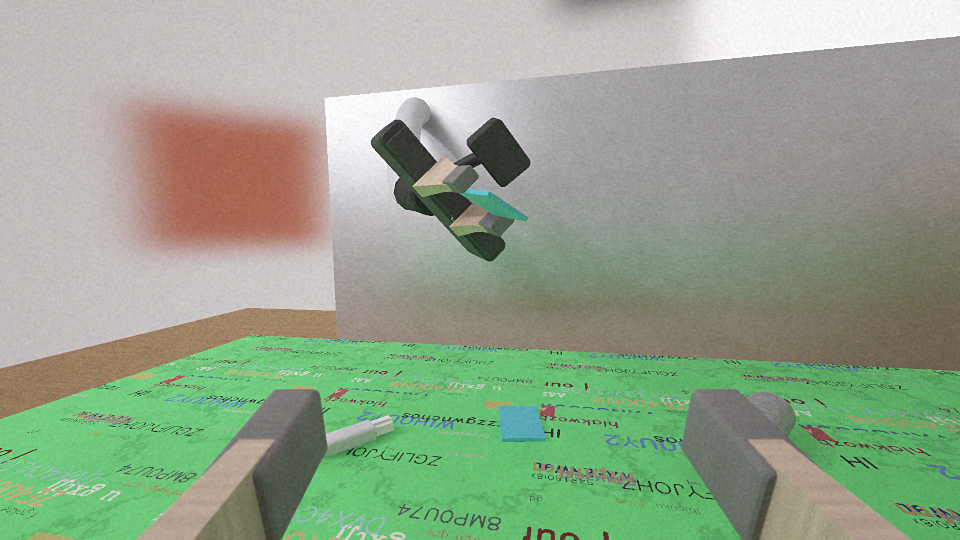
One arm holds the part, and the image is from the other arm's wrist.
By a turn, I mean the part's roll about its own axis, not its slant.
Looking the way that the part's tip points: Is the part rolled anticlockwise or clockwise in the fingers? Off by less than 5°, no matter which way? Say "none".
clockwise
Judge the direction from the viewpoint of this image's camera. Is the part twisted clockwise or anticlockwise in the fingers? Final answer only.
anticlockwise
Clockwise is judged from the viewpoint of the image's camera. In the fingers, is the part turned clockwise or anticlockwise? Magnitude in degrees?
16° anticlockwise
